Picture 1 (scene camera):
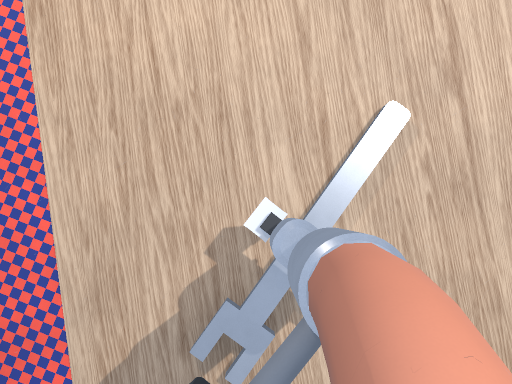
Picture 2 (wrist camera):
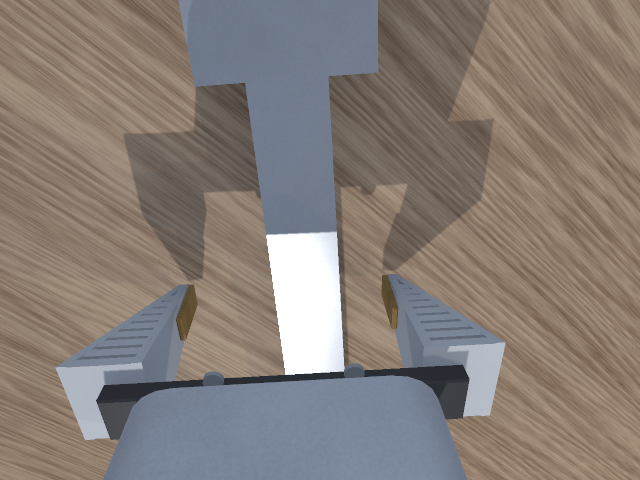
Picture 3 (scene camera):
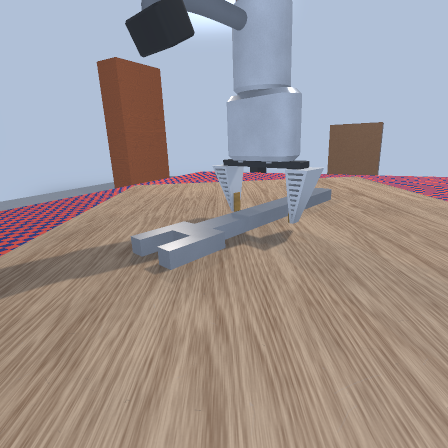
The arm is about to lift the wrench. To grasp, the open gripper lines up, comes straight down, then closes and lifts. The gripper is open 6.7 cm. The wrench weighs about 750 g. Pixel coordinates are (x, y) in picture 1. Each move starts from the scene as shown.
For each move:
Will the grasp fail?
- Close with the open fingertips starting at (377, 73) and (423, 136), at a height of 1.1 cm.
Yes.
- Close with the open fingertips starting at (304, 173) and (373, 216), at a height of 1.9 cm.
Yes.
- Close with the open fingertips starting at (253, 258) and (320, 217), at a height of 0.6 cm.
Yes.
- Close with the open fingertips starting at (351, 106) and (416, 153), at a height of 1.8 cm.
Yes.
